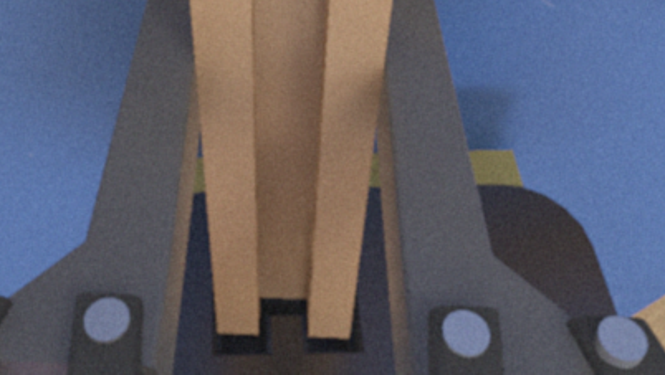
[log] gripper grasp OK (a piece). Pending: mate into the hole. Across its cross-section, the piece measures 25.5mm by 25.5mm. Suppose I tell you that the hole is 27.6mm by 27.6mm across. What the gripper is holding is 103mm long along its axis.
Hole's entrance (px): (284, 284)
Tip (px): (284, 275)
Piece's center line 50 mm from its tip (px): (287, 119)
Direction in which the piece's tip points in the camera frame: [0.02, 0.75, 0.66]
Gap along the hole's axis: 1.2 mm
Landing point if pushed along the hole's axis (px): (284, 278)
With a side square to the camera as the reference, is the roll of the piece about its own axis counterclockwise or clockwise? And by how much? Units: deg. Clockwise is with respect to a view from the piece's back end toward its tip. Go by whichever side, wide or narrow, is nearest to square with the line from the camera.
0 deg
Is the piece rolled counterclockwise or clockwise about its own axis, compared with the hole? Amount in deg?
Clockwise, 4 deg
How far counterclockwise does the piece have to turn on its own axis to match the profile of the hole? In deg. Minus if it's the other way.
4
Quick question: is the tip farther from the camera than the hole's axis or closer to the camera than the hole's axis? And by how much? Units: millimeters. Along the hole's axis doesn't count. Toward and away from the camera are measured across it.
Farther, 1.3 mm
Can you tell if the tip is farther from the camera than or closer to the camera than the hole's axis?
Farther
